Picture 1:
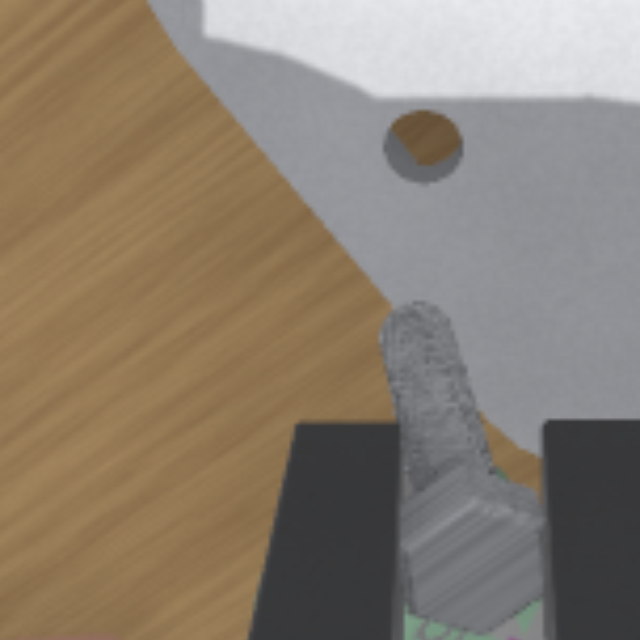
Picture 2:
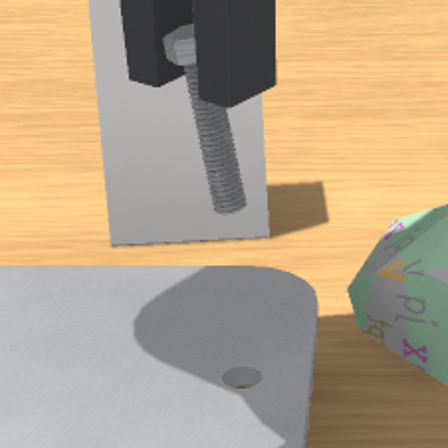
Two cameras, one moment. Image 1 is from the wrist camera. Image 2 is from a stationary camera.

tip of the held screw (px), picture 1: [416, 334]
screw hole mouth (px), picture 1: [423, 147]
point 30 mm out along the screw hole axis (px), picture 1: [417, 307]
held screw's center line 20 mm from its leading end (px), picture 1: [449, 466]
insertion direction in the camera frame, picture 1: [-0.01, -0.52, 0.86]
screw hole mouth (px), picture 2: [242, 377]
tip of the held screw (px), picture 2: [230, 207]
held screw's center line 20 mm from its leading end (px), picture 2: [208, 102]
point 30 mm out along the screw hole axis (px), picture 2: [232, 229]
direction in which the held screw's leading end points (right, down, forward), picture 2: [0.21, 0.93, 0.30]
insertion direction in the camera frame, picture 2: [0.07, 0.93, 0.36]
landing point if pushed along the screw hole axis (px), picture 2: [241, 377]
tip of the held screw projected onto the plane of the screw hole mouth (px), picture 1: [423, 146]
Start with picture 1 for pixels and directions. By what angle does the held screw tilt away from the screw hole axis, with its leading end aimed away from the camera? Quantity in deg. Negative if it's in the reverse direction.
3
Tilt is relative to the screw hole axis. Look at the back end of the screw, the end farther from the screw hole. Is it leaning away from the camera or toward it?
Toward it
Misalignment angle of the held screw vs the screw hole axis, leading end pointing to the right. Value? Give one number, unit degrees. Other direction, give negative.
-8
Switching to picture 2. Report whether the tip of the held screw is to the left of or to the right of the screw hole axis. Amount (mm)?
0.1 mm left
